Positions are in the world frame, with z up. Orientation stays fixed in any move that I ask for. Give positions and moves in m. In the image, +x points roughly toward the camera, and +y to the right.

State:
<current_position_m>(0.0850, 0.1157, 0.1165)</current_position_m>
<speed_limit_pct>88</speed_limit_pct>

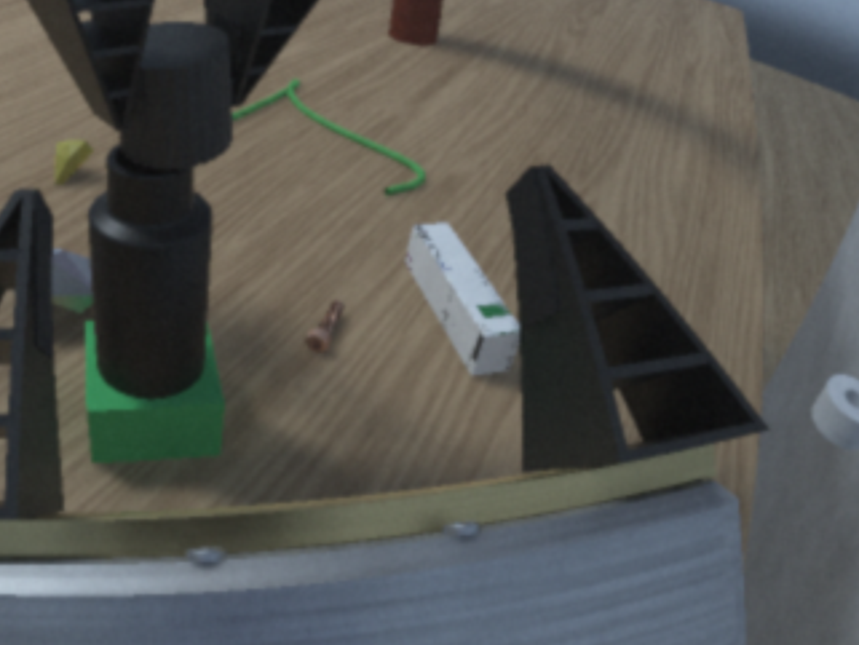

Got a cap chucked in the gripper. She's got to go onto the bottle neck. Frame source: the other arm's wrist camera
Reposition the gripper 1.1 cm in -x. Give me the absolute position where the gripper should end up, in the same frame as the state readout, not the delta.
(0.0740, 0.1157, 0.1165)
